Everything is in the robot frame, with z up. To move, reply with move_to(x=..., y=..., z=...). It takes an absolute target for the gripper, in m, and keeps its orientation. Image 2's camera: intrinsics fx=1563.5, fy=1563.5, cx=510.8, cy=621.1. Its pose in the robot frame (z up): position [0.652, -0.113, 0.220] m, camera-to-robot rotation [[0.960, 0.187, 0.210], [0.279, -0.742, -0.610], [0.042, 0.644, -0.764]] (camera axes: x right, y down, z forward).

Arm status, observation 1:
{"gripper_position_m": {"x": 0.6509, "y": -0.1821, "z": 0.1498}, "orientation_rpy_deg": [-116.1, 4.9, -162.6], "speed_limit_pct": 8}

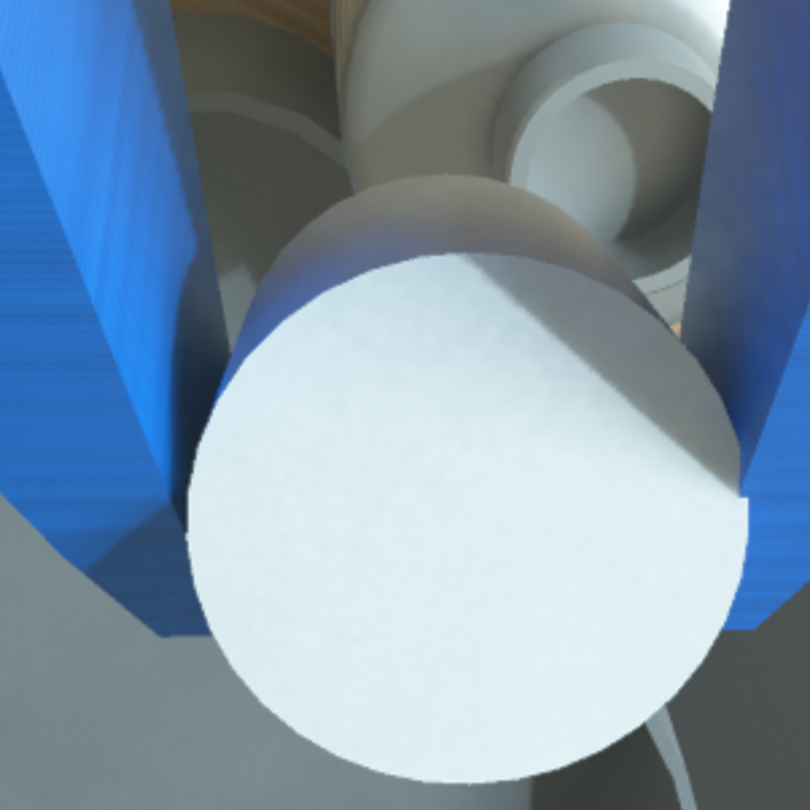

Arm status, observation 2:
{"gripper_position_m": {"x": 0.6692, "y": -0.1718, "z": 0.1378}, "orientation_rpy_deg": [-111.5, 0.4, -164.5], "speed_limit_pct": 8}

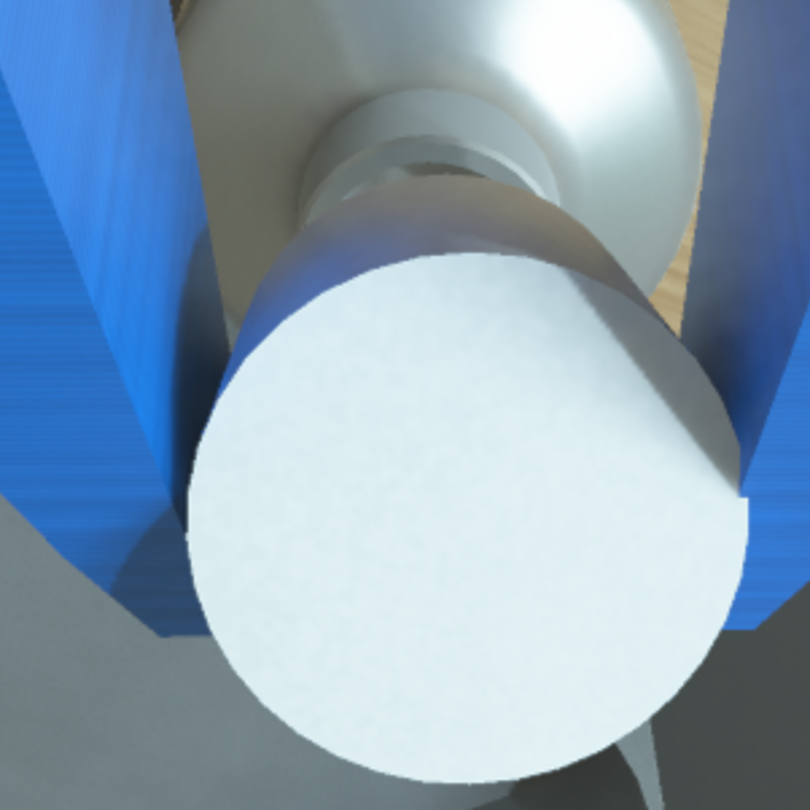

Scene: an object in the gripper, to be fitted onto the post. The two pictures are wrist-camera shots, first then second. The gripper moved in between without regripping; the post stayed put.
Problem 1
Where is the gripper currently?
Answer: {"x": 0.6692, "y": -0.1718, "z": 0.1378}

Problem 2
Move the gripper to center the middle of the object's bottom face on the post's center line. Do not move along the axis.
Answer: move_to(x=0.6687, y=-0.1742, z=0.1378)
